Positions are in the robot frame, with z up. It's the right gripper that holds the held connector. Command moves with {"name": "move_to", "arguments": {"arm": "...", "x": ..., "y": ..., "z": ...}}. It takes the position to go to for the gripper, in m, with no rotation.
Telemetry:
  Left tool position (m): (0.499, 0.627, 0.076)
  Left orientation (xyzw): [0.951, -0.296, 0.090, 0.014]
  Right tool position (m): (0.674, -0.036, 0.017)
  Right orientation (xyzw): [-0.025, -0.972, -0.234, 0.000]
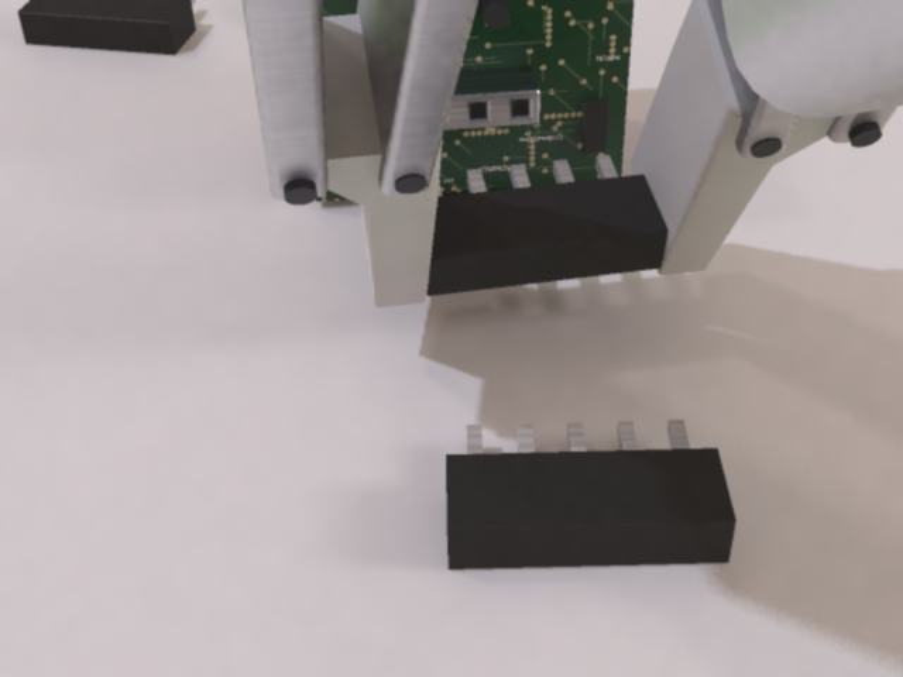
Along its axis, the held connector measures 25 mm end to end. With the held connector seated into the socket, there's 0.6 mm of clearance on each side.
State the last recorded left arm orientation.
[0.951, -0.296, 0.090, 0.014]
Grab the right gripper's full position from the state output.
(0.674, -0.036, 0.017)
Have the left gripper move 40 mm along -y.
{"name": "move_to", "arguments": {"arm": "left", "x": 0.499, "y": 0.587, "z": 0.076}}
